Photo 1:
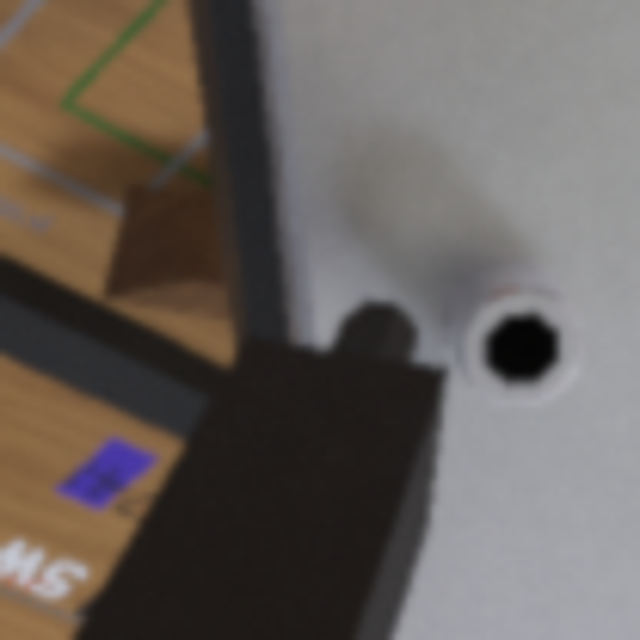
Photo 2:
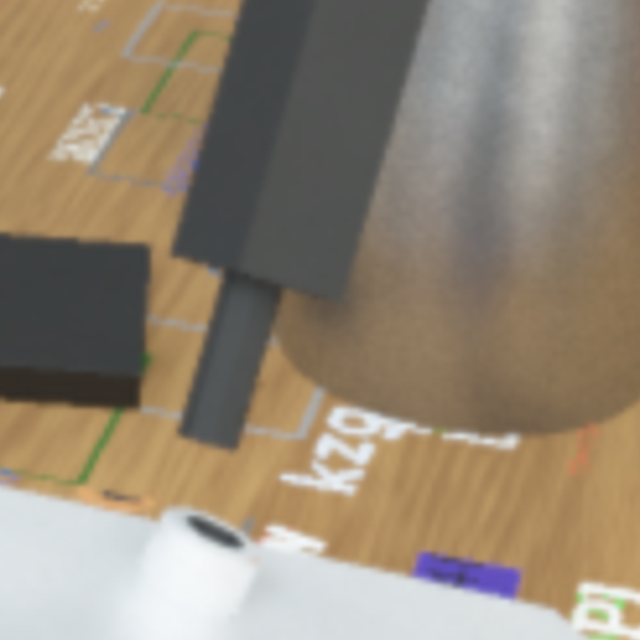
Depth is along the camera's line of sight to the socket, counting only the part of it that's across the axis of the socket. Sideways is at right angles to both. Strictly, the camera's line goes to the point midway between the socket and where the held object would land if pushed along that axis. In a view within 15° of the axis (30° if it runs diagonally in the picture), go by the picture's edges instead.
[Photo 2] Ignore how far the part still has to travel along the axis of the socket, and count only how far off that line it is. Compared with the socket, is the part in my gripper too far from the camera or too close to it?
It's too far from the camera.
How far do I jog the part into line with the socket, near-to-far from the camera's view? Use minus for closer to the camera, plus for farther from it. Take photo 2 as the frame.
-9 mm
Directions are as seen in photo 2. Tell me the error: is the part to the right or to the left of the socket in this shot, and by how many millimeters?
To the left, 4 millimeters
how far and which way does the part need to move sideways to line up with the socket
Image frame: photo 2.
4 mm right
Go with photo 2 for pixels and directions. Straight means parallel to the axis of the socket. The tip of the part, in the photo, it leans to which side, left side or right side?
right
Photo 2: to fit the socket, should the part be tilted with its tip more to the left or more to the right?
left
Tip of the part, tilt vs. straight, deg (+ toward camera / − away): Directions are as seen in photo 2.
12°
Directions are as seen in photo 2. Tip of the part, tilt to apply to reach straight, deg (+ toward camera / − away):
-12°
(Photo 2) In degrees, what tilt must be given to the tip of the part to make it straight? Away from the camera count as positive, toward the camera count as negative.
+12°
